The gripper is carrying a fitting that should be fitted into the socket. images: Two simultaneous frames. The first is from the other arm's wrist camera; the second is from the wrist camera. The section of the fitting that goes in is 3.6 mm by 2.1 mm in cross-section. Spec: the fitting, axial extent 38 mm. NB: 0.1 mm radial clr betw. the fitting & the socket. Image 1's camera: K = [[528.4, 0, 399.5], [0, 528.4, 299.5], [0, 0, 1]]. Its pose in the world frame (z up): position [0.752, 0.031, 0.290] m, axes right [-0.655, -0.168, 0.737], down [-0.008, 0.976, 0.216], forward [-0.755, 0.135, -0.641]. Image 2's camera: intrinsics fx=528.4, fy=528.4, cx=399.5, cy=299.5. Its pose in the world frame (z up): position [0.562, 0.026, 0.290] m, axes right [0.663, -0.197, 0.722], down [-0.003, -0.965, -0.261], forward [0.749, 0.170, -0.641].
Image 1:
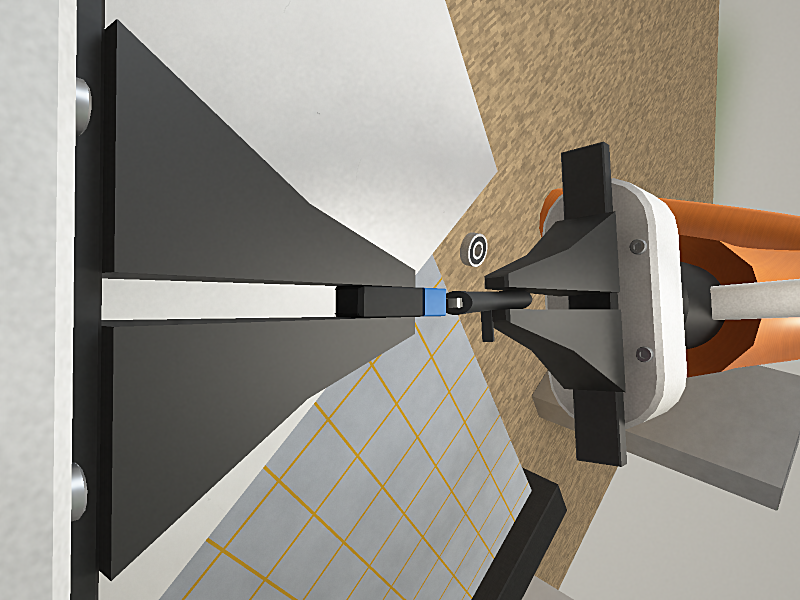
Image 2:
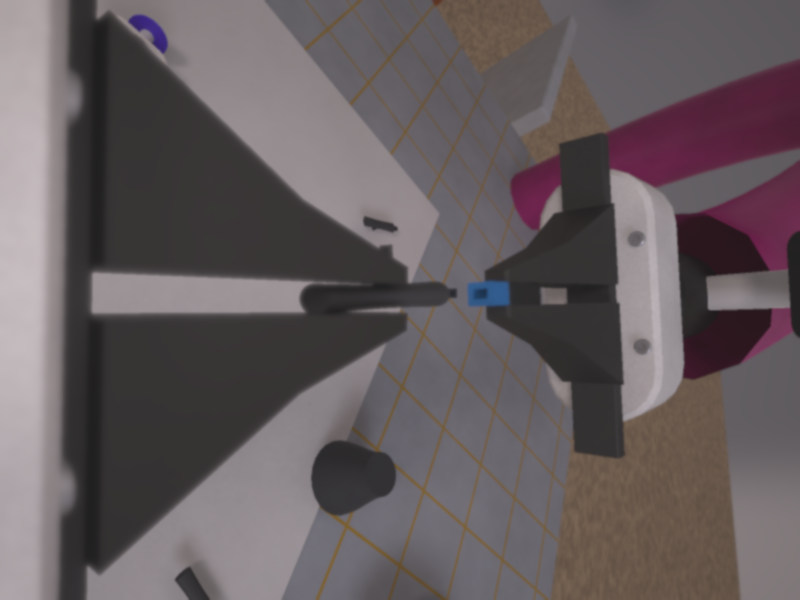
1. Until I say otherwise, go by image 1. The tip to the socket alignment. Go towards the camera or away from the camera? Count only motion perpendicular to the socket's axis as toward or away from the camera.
towards
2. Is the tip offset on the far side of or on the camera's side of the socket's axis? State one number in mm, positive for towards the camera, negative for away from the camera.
-3.0
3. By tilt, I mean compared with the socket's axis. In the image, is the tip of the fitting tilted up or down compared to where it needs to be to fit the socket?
down
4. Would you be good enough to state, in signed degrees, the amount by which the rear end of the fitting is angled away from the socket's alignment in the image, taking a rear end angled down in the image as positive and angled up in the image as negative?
-2°
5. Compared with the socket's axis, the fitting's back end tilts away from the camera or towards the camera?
away
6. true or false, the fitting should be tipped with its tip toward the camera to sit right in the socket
false
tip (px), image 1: (441, 303)
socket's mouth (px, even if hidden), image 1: (432, 302)
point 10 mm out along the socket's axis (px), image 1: (459, 302)
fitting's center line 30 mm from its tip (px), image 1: (504, 300)
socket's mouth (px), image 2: (480, 293)
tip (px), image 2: (451, 293)
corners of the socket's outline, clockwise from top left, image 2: (473, 289), (487, 288), (487, 298), (473, 299)
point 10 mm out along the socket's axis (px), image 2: (455, 293)
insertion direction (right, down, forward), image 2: [0.66, 0.00, 0.75]
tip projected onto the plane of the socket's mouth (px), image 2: (469, 293)
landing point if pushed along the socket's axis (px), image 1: (420, 303)
